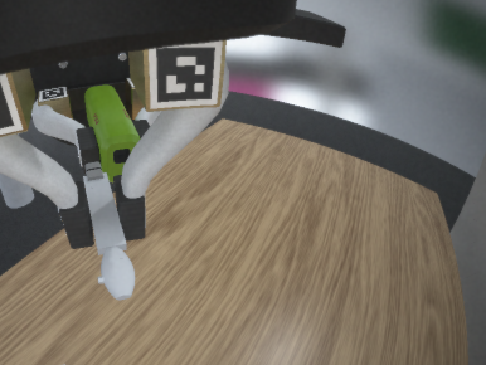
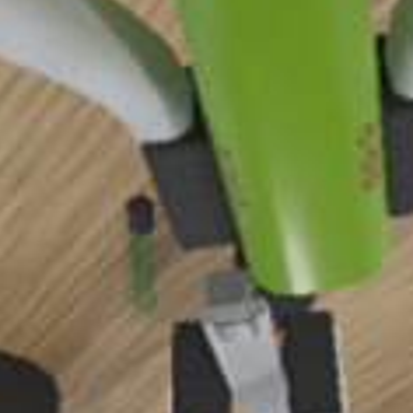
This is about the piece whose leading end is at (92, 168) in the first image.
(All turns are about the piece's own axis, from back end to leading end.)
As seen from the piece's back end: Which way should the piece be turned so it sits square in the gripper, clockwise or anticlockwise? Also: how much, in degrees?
Anticlockwise, 2°
